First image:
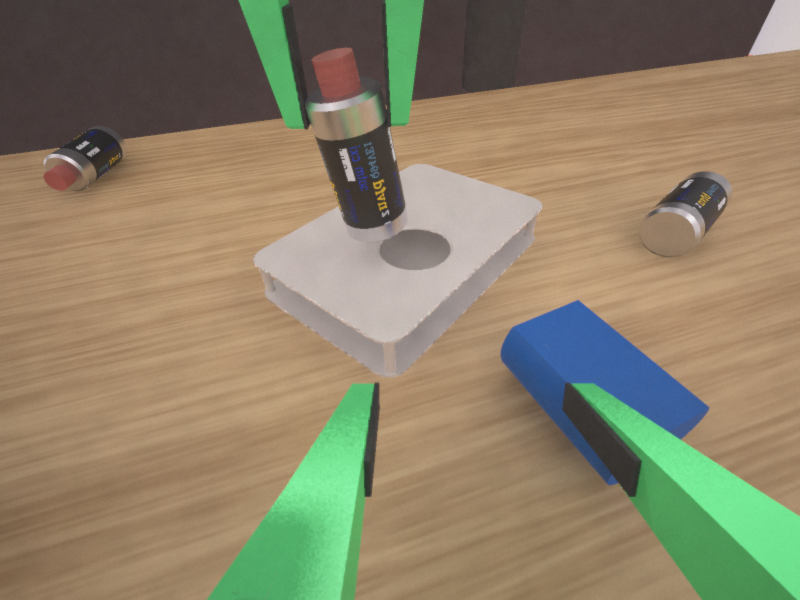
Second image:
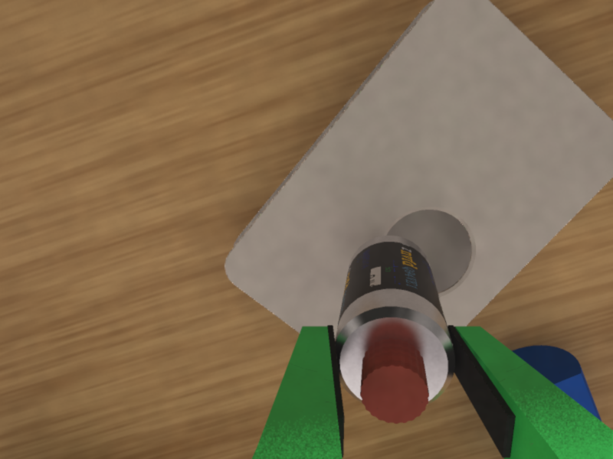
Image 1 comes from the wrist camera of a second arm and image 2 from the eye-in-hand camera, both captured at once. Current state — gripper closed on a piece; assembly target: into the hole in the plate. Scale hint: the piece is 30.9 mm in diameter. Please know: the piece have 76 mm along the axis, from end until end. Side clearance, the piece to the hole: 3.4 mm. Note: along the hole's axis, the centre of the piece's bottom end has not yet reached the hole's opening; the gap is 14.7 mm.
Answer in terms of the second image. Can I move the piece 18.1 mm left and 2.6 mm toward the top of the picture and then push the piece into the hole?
No. That move goes the wrong way. Swing the piece's tail end 9° right and 2° toward the top of the picture, pivoting on its leading end. Shift the piece 18.1 mm right and 2.6 mm toward the top of the picture. Then push it straight in.
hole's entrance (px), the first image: (414, 246)
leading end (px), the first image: (378, 226)
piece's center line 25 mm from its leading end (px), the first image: (365, 180)
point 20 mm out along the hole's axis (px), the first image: (414, 213)
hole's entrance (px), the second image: (427, 254)
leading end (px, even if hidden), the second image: (389, 272)
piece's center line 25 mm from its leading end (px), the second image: (390, 300)
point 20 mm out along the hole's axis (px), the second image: (440, 270)
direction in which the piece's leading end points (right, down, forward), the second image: [0.15, -0.28, 0.95]
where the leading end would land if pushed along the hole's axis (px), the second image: (382, 260)
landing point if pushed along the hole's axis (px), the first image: (380, 250)
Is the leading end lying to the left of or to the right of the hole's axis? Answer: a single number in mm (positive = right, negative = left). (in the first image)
-18.2
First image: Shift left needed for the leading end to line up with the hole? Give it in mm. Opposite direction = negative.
-18.2
